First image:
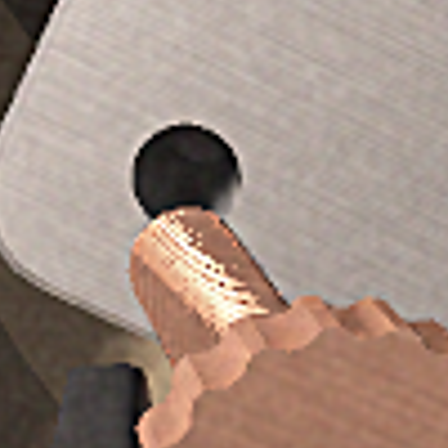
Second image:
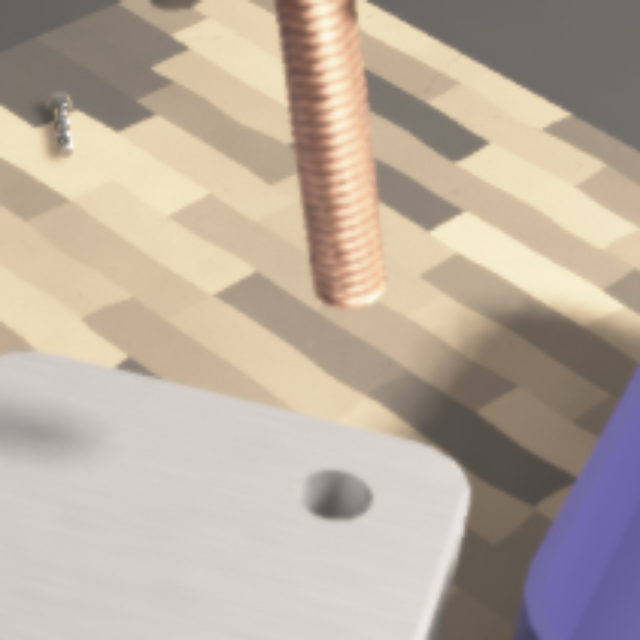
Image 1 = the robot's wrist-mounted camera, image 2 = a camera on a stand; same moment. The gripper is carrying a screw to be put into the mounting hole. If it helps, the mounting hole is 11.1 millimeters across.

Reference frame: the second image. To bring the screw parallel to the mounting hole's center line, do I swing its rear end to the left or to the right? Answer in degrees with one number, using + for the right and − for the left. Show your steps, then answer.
Tip at (350, 288)
30 mm back along its center line: (326, 93)
If it were straight, that would be at (377, 89)
The difference has a component of 49.5 px to the left
At about 8.13 px/mm, that's 49.5 / 8.13 = 6.1 mm
Its rear end leans asin(6.1 / 30) = 12° that way, so its tip points to the right
So: 12
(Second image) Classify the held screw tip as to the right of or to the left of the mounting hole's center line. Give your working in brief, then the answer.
Tip at (350, 288), mounting hole at (334, 495)
Gap along the axis ≈ 37.6 mm
Pushed straight in, it lands at (321, 497)
Its miss has a component of 12.6 px to the left
Scale that way ≈ 6.81 px/mm
Offset = 12.6 / 6.81 = 1.9 mm
So: left
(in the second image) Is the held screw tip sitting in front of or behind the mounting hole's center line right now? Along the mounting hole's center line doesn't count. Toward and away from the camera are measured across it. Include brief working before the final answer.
The second image: tip at (350, 288), mounting hole at (334, 495)
The first image: tip at (185, 264), mounting hole at (186, 178)
Let g be the gap along the axis, d the offset away from the second image's camera, and s the offset to the right in the second image
s ≈ -1.9 mm
In the second image it looks 27.5 mm out along the axis: 0.75 g + 0.66 d = 27.5
In the first image it looks 6.9 mm out along the axis: 0.21 g + 0.98 d - 0.02 s = 6.9
Solving: g = 37.6 mm, d = -1.1 mm
So: in front
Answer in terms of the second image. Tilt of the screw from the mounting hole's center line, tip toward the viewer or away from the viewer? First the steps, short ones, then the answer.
If it were straight, the screw would be seen about 54° from end-on
It's seen about 52° from end-on
Its rear end leans 54 - 52 = 2° toward the viewer, so its tip points away from the viewer
So: away
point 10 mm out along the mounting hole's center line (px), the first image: (180, 199)
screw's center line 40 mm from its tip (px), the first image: (279, 416)
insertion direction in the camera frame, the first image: [-0.01, -0.31, 0.95]
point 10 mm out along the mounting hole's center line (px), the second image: (342, 443)
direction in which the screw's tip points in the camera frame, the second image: [0.13, 0.67, 0.74]
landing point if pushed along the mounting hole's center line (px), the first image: (206, 174)
